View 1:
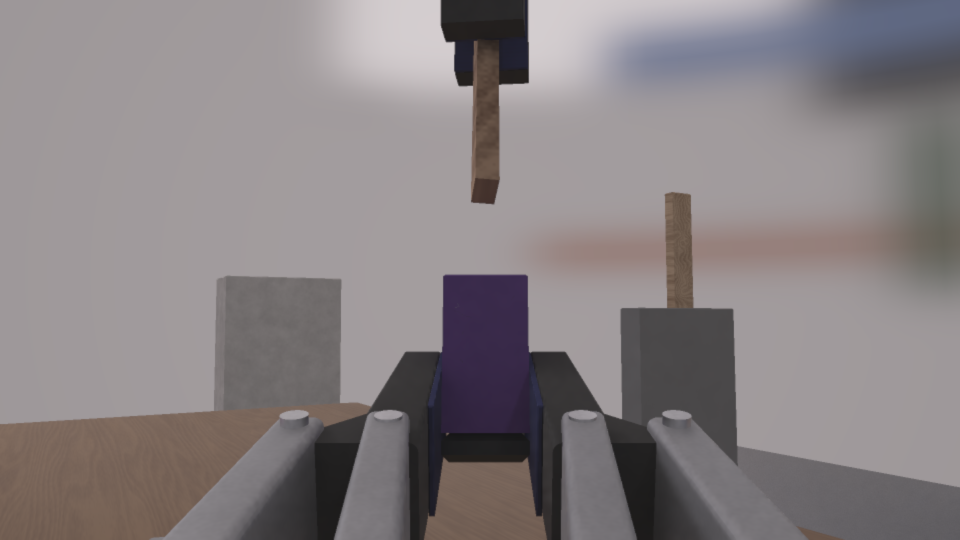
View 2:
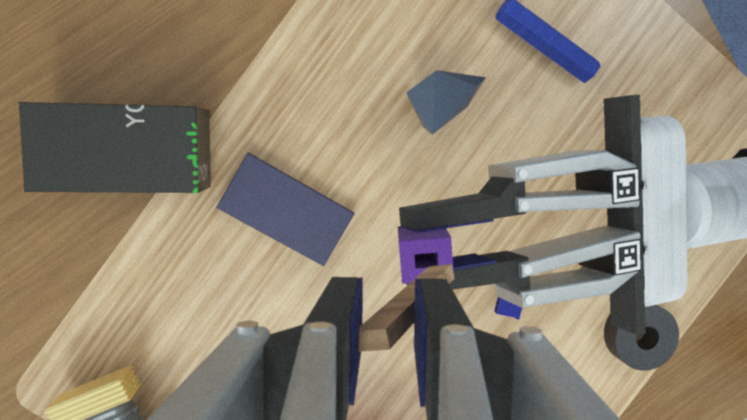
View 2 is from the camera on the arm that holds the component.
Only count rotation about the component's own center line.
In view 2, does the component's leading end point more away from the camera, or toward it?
Away

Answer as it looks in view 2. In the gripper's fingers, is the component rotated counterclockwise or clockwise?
Counterclockwise

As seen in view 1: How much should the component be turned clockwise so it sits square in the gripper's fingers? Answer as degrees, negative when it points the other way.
-13
